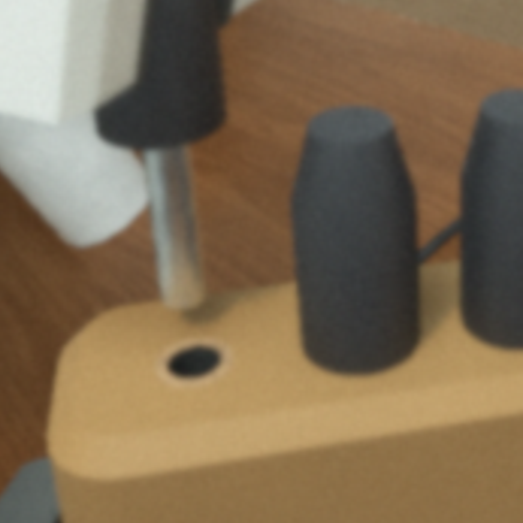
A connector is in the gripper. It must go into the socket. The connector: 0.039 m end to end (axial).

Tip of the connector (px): (185, 300)
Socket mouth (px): (194, 362)
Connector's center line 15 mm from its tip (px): (166, 152)
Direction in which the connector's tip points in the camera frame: [0.01, 0.92, 0.40]
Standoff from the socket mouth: 3 mm
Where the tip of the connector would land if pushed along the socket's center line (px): (188, 326)
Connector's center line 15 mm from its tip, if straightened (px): (166, 152)

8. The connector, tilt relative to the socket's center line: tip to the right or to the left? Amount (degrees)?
0°

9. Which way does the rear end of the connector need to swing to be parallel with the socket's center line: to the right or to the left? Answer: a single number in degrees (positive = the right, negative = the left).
0

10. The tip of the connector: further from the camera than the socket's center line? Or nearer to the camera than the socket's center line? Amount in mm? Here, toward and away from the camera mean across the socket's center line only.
Further, 5 mm

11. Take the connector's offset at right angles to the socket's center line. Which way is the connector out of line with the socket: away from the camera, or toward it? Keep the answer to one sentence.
It is out of line away from the camera.
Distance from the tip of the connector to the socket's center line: 5 mm
